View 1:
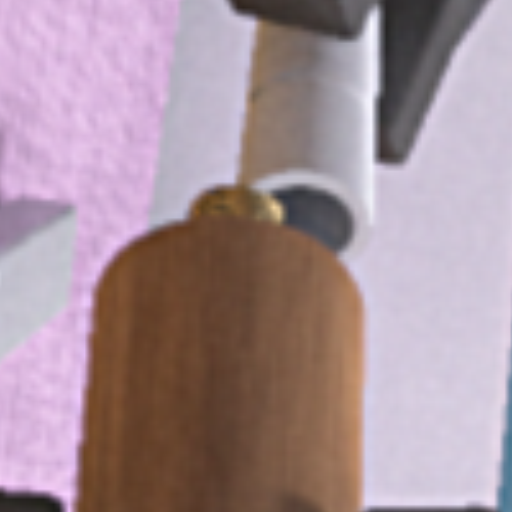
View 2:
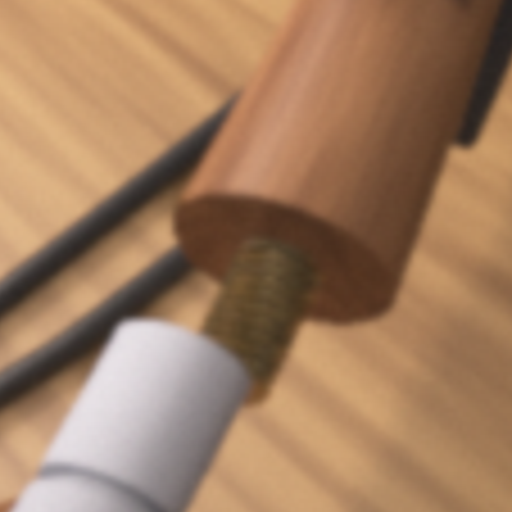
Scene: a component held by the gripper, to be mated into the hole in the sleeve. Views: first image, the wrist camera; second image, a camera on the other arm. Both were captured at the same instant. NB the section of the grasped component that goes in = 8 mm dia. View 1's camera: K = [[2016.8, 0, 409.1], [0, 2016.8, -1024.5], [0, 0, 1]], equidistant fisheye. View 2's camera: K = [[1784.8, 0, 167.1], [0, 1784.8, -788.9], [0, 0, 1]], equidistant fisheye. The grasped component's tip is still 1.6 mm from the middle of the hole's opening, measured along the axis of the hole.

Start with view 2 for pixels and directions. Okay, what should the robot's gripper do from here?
Shift the component 0.37 cm left and 0.43 cm closer to the camera. Then push it straight in.
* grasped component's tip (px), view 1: (234, 217)
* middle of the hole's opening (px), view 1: (301, 225)
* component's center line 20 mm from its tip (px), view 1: (225, 373)
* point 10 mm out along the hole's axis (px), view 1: (296, 299)
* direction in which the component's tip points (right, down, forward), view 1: [-0.04, -0.04, 1.00]
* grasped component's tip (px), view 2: (223, 384)
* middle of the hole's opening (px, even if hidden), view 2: (182, 361)
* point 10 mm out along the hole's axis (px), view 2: (231, 268)
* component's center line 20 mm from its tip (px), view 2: (311, 201)
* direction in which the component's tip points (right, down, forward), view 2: [-0.40, 0.42, -0.81]
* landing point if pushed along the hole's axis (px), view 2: (215, 399)
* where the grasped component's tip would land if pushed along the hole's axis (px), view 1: (235, 206)
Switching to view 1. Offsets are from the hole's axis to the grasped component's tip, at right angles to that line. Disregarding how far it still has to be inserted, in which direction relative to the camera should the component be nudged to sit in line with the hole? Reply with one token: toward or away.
away
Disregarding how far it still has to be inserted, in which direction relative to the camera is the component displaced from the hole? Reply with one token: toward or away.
toward
